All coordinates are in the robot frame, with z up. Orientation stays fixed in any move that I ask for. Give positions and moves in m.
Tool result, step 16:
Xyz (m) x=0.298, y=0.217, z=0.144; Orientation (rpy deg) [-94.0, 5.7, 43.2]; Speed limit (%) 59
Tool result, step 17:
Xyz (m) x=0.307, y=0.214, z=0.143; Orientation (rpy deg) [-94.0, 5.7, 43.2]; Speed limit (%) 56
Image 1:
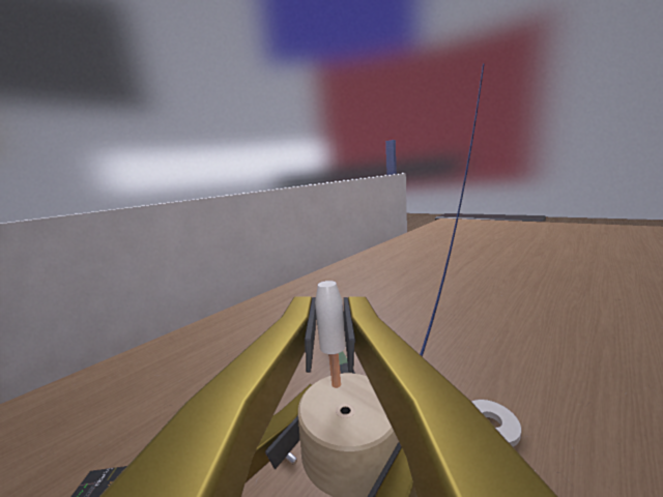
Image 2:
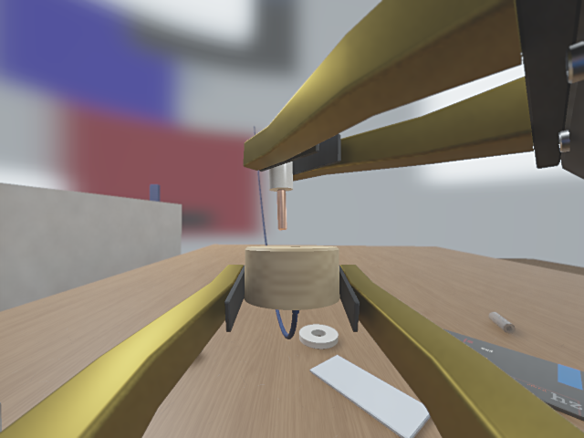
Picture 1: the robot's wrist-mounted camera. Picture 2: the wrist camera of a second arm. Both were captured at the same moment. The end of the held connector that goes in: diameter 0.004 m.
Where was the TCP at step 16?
x=0.298, y=0.217, z=0.144
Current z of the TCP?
0.143
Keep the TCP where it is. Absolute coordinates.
x=0.307, y=0.214, z=0.143
